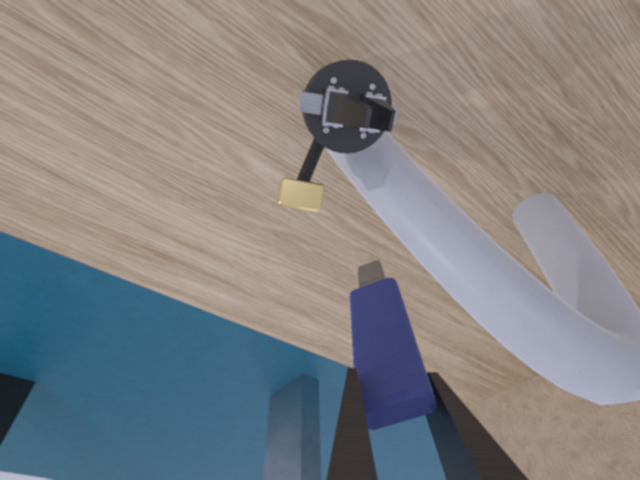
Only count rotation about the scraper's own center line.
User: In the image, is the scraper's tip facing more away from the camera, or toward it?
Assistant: away

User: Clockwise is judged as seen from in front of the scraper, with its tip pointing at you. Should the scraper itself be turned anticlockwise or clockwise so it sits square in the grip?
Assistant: anticlockwise

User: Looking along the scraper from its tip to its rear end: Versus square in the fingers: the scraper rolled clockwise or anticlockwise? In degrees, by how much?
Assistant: 28° clockwise

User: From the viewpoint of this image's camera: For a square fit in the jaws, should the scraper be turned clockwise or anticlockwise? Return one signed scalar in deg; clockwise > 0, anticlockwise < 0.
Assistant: 28
